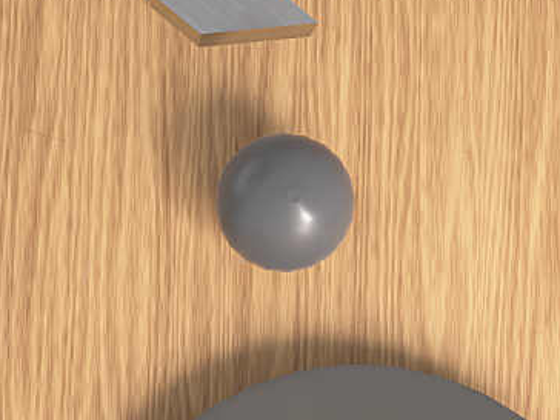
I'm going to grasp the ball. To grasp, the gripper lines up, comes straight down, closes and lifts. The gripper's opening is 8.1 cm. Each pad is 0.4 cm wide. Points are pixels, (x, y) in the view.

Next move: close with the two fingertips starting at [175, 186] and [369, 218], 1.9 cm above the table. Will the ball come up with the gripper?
Yes
